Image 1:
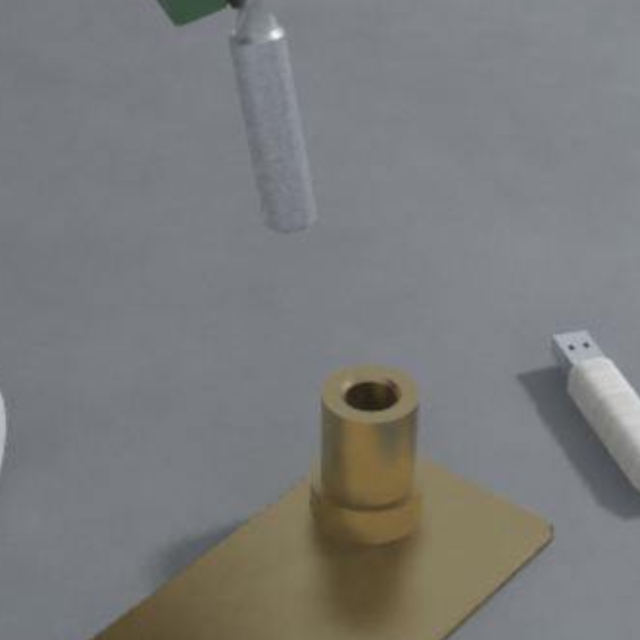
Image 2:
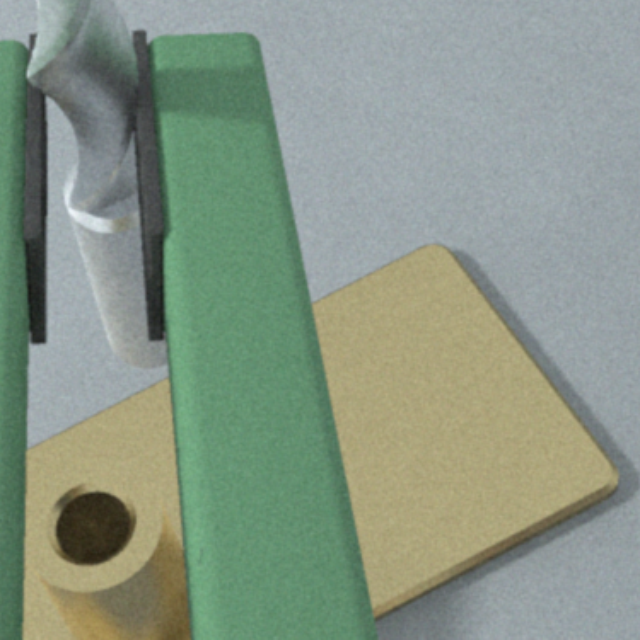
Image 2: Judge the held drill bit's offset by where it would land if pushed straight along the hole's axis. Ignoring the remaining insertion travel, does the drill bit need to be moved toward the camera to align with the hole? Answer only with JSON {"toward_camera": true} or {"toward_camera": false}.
{"toward_camera": false}
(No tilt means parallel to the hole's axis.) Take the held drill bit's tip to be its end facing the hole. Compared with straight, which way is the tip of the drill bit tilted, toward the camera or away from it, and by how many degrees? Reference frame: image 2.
Away from the camera, 11°
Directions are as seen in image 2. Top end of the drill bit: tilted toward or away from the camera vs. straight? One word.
toward
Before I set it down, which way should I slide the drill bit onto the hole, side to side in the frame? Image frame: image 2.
Left
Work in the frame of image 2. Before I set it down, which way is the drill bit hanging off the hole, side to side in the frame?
Right
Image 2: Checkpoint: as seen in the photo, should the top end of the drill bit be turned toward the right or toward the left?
left
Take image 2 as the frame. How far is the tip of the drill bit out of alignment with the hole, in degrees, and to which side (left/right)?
2 degrees, left
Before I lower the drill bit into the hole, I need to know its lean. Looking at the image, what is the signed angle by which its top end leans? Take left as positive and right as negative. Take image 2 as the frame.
-2°
